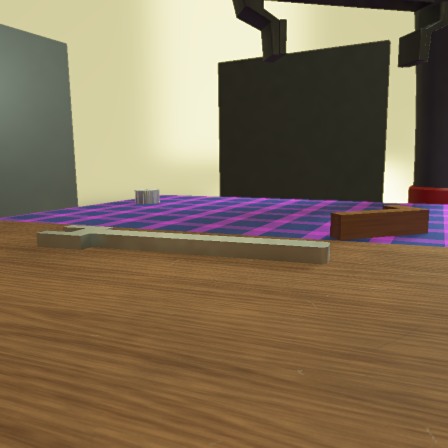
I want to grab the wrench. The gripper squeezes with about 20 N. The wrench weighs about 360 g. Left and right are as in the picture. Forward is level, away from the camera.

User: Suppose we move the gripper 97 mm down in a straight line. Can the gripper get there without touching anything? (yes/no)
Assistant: yes
